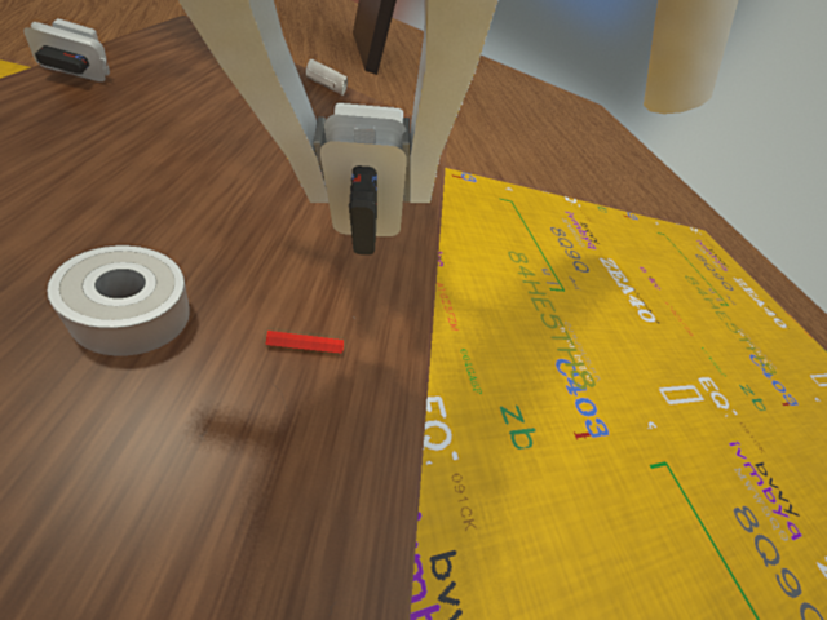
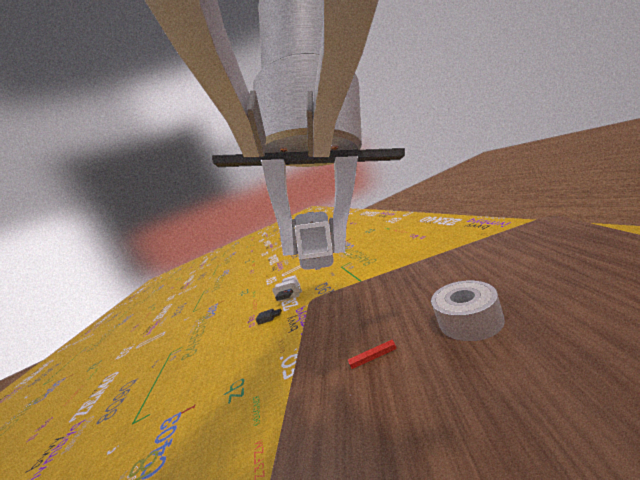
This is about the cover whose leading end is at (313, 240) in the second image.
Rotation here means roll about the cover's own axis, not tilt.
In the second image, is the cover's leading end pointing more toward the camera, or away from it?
Toward
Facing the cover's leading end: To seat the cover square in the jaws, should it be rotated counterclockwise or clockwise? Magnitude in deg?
Clockwise, 5°
